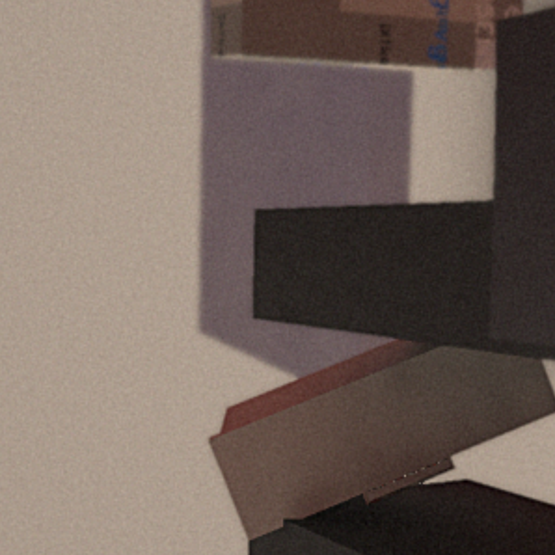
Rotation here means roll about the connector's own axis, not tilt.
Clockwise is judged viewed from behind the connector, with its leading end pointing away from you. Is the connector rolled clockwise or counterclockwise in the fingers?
Counterclockwise

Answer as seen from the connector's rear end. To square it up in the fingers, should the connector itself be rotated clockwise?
Yes

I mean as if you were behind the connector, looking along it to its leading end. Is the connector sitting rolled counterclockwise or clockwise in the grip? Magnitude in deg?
Counterclockwise, 23 degrees

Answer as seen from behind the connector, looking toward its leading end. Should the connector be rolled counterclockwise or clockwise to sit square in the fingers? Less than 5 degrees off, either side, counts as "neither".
Clockwise
